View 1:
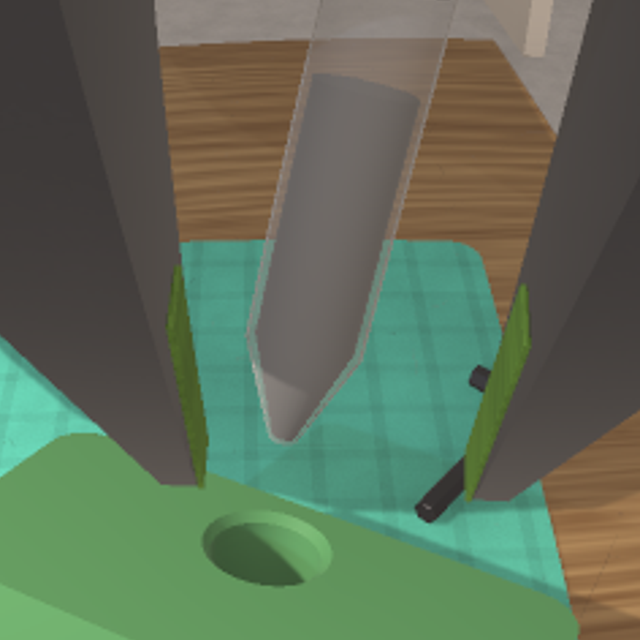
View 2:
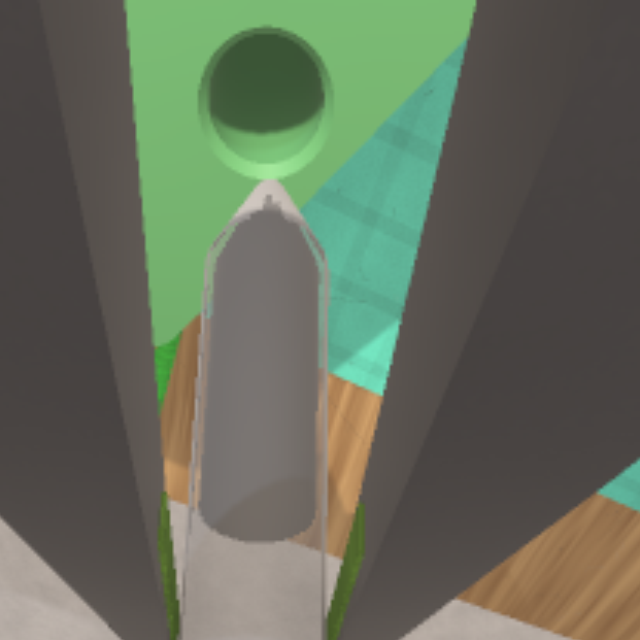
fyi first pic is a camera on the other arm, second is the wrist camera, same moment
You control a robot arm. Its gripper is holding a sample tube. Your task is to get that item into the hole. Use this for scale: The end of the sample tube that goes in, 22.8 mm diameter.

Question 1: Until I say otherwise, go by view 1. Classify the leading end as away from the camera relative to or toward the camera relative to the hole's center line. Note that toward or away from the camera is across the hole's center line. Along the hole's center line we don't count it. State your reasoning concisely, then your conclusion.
View 1: leading end at (282, 438), hole at (267, 546)
View 2: leading end at (269, 193), hole at (265, 109)
Let g be the gap along the axis, d the offset away from view 1's camera, and s the offset to the right in view 1
s ≈ -0.3 mm
In view 1 it looks 21.8 mm out along the axis: 0.83 g + 0.56 d = 21.8
In view 2 it looks 1.5 mm across the axis (right is positive): 0.94 d - 0.34 s = 1.5
Solving: g = 25.3 mm, d = 1.5 mm
Answer: away
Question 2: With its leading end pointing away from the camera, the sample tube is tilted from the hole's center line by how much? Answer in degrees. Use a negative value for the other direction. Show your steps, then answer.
If it were straight, the sample tube would be seen about 62° from end-on
It's seen about 63° from end-on
Its back end leans 63 - 62 = 1° away from the camera, so its leading end points toward the camera
Answer: -1
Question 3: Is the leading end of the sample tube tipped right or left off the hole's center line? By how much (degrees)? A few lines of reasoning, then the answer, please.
Leading end at (282, 438)
50 mm back along its center line: (339, 199)
If it were straight, that would be at (322, 198)
The difference has a component of 16.9 px right
At about 5.56 px/mm, that's 16.9 / 5.56 = 3.0 mm
Its back end leans asin(3.0 / 50) = 3° that way, so its leading end points left
Answer: 3° left
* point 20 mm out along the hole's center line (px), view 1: (279, 465)
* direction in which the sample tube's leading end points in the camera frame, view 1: [-0.23, 0.80, 0.56]
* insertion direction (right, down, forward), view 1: [-0.17, 0.79, 0.58]
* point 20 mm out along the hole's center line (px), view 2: (262, 173)
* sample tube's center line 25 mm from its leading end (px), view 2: (265, 293)
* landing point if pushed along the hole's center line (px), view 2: (273, 110)
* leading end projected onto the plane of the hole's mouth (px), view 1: (266, 542)
